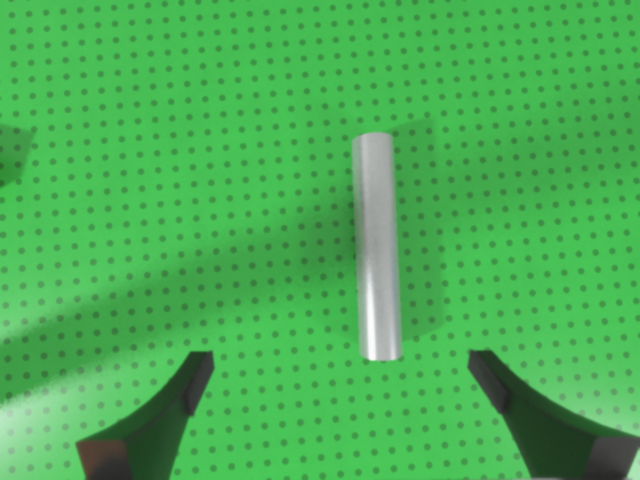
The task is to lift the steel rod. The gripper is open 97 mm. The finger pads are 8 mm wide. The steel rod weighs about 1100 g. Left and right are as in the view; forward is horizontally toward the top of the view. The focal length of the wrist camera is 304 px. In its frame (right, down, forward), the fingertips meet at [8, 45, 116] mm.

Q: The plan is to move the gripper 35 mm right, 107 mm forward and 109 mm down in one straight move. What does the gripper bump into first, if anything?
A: Nothing

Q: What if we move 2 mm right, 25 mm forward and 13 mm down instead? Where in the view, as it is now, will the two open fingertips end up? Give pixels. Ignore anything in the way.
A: [230, 288] and [455, 288]

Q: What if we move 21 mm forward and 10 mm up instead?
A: [206, 307] and [480, 306]

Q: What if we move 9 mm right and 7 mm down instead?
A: [242, 352] and [480, 351]

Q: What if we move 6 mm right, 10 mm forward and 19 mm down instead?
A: [243, 322] and [459, 321]

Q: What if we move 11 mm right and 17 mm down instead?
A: [251, 345] and [473, 345]

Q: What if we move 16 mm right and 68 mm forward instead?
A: [257, 182] and [503, 183]

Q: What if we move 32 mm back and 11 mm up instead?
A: [202, 465] and [485, 462]

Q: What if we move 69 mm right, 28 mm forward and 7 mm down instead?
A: [389, 281] and [621, 281]
